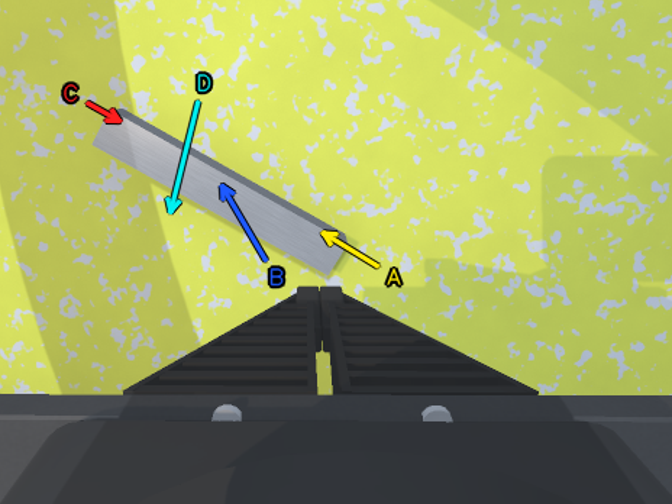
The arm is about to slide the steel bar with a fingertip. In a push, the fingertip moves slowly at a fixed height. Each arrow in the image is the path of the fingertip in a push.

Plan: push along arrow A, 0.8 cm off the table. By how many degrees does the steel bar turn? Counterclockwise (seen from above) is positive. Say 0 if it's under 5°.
0
